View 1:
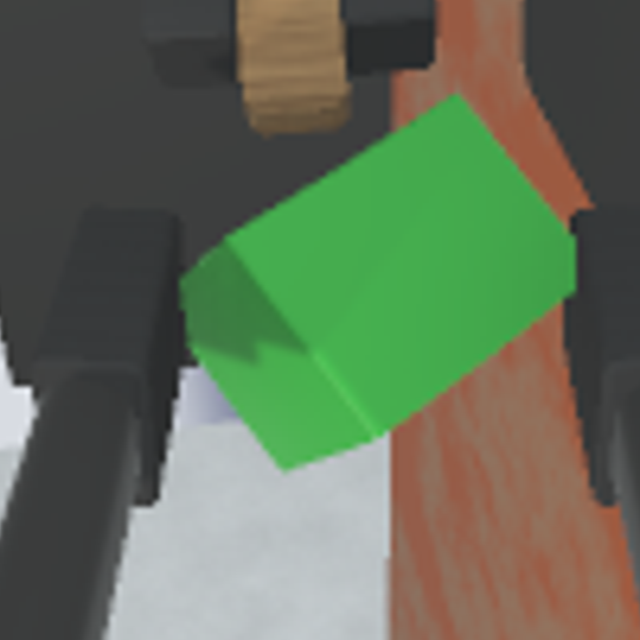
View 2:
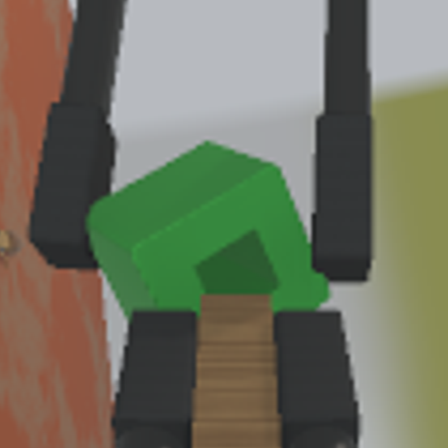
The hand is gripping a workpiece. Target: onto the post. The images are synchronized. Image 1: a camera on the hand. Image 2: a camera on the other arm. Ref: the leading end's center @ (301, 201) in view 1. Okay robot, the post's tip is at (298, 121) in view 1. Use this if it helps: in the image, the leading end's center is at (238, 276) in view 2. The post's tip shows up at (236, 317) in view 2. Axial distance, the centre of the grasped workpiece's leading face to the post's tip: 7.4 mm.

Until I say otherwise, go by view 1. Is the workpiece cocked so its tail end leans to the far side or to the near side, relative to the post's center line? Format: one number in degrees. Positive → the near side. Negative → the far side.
-11

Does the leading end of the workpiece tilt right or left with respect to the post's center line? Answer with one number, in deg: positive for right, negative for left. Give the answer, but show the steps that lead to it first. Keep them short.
Leading end at (301, 201)
10 mm back along its center line: (376, 300)
If it were straight, that would be at (312, 320)
The difference has a component of 65.7 px right
At about 13.07 px/mm, that's 65.7 / 13.07 = 5.0 mm
Its tail end leans asin(5.0 / 10) = 30° that way, so its leading end points left
Answer: -30

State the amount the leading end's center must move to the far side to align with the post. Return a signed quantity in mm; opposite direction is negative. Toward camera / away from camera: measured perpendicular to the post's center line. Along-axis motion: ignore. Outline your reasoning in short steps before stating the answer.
View 1: leading end at (301, 201), post at (298, 121)
View 2: leading end at (238, 276), post at (236, 317)
Let g be the gap along the axis, d the offset away from view 1's camera, and s the offset to the right in view 1
s ≈ -0.3 mm
In view 1 it looks 6.6 mm out along the axis: 0.96 g + 0.3 d = 6.6
In view 2 it looks 5.4 mm out along the axis: 0.54 g - 0.84 d - 0.02 s = 5.4
Solving: g = 7.4 mm, d = -1.7 mm
Answer: 1.7

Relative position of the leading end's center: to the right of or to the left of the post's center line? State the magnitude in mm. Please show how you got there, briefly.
Leading end at (301, 201), post at (298, 121)
Gap along the axis ≈ 7.4 mm
Pushed straight on, it lands at (294, 116)
Its miss has a component of 4.0 px left
Scale that way ≈ 12.39 px/mm
Offset = 4.0 / 12.39 = 0.3 mm
Answer: 0.3 mm left

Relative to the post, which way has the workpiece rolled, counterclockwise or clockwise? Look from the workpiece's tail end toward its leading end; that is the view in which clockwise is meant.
Clockwise

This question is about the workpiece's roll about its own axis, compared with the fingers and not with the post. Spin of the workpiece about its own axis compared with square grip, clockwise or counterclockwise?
Clockwise

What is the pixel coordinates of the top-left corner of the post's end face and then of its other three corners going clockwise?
(258, 114), (335, 107), (337, 129), (263, 135)

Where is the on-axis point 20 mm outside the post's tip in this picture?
(319, 354)

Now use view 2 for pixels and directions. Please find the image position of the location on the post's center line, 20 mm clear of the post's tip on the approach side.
(236, 243)

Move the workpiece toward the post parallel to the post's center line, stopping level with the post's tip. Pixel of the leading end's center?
(238, 306)

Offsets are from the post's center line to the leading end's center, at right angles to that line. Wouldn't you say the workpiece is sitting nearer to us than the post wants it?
Yes
